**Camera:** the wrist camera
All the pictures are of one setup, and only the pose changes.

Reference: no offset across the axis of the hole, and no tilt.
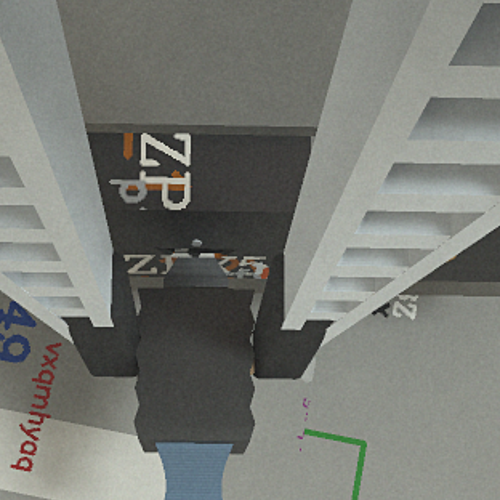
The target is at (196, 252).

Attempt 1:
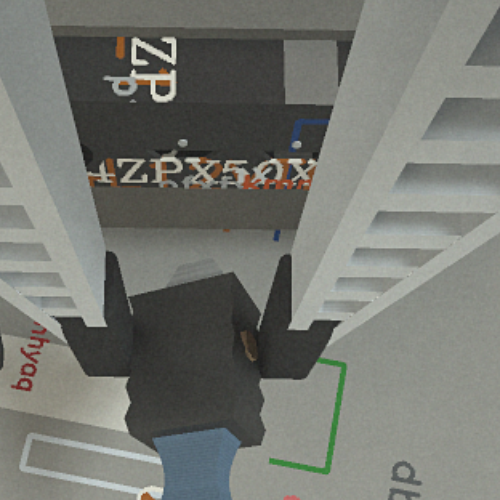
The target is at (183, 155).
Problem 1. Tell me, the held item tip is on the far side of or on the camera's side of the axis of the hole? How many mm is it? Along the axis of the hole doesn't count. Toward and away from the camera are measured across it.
Camera's side, 5 mm

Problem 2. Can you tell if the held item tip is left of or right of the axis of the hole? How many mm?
Right, 3 mm

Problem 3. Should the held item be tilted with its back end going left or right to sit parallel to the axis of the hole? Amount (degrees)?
0°

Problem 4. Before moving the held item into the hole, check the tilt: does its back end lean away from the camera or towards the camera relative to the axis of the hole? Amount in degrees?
Towards, 7°
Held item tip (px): (196, 263)
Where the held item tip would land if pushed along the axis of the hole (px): (197, 141)

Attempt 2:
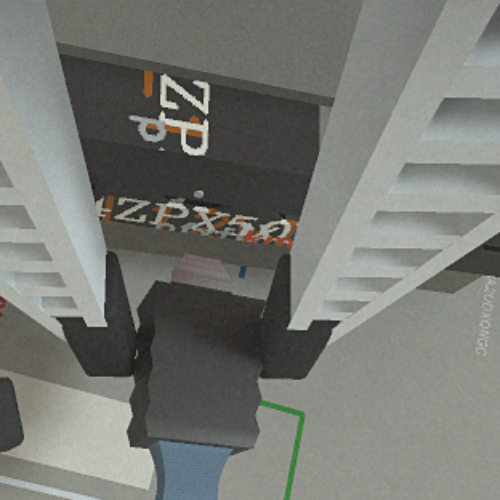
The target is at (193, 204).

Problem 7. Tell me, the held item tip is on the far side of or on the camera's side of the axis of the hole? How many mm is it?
0 mm

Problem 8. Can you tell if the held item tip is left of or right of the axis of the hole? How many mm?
Right, 2 mm

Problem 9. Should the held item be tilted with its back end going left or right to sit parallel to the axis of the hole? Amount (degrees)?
Right, 2°

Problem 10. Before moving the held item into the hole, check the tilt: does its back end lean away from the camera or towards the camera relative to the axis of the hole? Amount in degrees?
Away, 1°
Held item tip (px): (202, 258)
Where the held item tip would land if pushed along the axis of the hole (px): (204, 204)

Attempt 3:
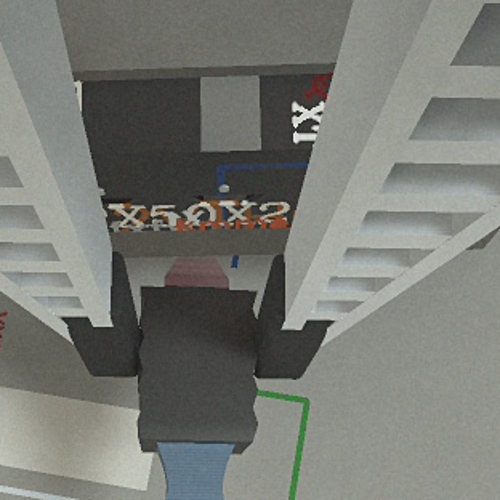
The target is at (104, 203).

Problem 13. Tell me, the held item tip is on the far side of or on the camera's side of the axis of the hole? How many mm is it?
Camera's side, 2 mm

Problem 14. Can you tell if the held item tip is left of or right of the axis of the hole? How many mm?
Right, 19 mm

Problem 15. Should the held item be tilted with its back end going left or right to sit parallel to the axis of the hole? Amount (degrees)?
Right, 1°

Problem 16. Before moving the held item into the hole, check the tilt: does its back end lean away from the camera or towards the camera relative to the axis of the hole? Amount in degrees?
0°
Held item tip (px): (196, 258)
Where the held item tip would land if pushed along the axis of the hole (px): (196, 201)

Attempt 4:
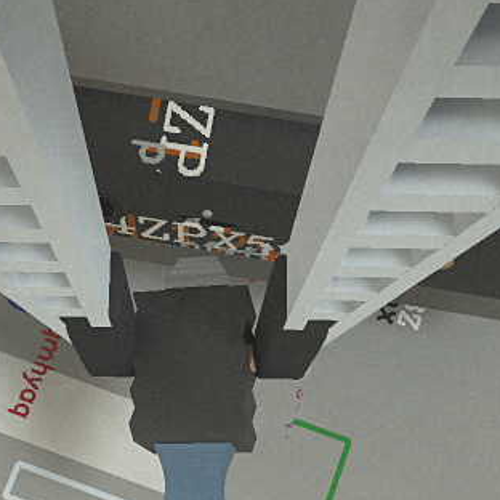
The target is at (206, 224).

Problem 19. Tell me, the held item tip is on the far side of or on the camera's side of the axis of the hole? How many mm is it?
Camera's side, 5 mm

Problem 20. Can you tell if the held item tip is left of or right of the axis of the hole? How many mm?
Left, 1 mm

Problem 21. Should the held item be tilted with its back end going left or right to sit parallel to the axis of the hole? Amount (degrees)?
Left, 9°
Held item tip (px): (197, 258)
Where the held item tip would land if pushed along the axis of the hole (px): (206, 211)

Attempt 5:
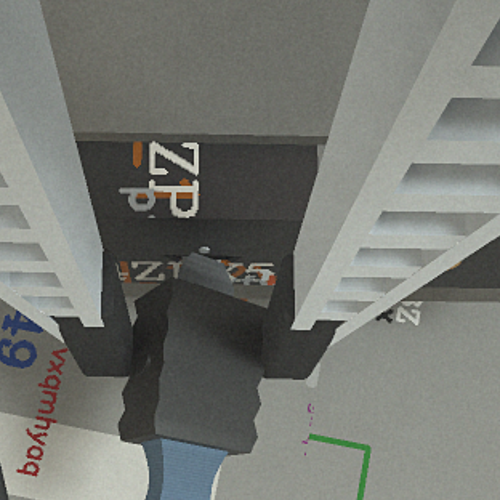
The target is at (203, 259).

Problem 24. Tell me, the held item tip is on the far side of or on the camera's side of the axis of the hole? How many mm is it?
Camera's side, 2 mm

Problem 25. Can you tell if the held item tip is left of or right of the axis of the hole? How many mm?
Right, 1 mm

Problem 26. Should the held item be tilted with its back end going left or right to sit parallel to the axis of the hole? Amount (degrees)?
Right, 6°

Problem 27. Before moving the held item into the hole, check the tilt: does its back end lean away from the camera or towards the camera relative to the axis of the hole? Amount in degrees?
Away, 1°
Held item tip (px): (206, 258)
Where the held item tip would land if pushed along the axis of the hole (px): (206, 255)

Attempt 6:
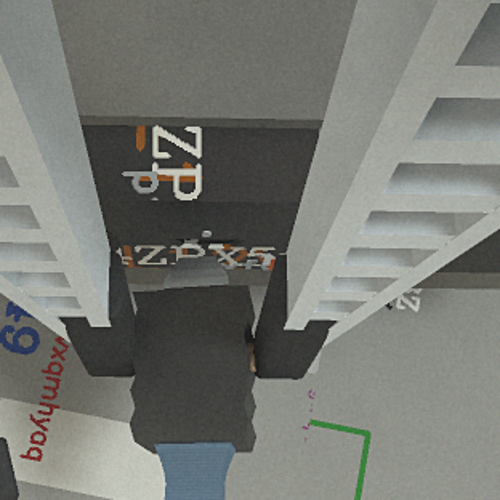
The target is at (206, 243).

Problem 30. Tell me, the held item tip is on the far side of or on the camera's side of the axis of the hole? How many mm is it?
Camera's side, 3 mm

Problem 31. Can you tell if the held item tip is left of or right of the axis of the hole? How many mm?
Left, 2 mm

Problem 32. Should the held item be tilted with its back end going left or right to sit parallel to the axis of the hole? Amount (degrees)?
0°

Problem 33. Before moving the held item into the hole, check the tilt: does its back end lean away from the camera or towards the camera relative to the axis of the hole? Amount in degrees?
0°
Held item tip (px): (197, 258)
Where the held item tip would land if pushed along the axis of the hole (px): (197, 237)

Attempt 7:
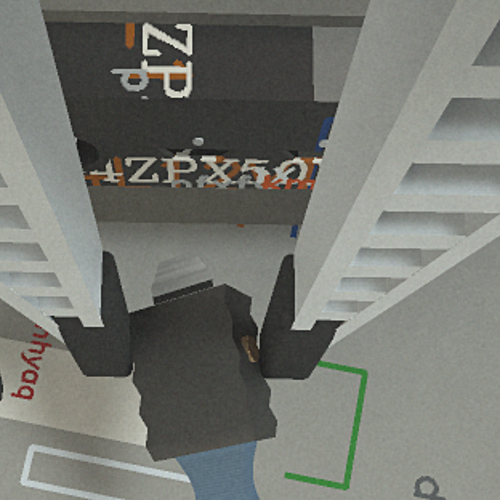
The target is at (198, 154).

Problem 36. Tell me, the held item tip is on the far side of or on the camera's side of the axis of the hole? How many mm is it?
Far side, 1 mm

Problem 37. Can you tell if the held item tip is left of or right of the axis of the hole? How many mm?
Left, 4 mm

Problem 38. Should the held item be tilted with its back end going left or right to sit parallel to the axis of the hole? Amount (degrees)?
Left, 12°

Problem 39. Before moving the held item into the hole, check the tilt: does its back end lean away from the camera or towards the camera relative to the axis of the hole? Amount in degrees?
Away, 8°
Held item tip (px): (177, 257)
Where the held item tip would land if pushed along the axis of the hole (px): (179, 156)
